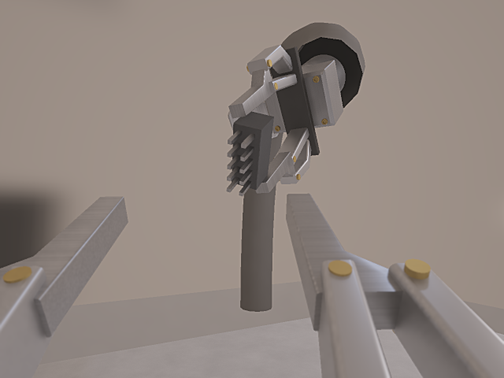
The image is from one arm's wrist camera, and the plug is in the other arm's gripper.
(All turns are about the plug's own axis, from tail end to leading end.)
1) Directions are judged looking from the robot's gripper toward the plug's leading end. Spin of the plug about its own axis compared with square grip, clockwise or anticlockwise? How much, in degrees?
Anticlockwise, 22°
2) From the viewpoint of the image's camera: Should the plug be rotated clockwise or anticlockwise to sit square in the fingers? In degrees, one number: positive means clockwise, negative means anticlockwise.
-22
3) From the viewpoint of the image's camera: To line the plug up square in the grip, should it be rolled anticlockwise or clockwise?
Anticlockwise
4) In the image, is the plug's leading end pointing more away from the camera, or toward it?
Toward
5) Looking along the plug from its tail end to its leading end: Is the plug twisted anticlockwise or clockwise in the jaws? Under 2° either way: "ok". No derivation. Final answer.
Anticlockwise
